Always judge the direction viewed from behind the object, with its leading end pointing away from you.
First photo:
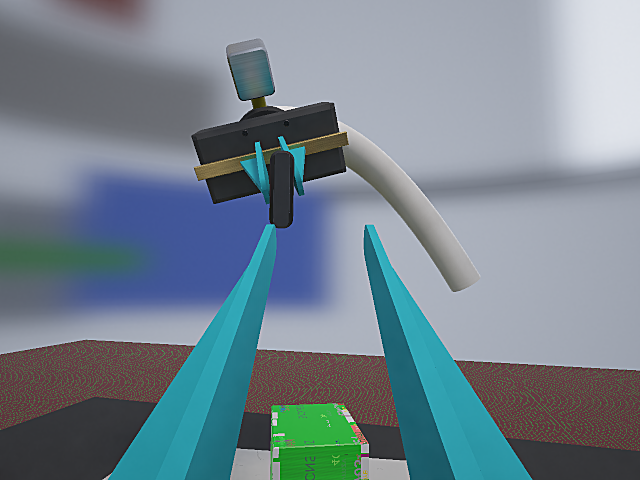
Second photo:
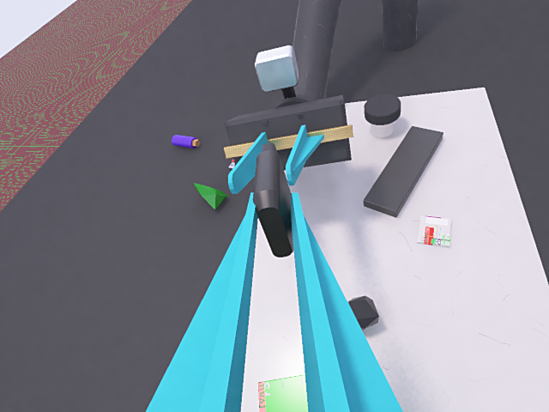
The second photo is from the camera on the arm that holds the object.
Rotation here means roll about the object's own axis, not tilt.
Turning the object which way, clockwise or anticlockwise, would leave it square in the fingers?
clockwise

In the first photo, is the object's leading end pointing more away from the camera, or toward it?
toward
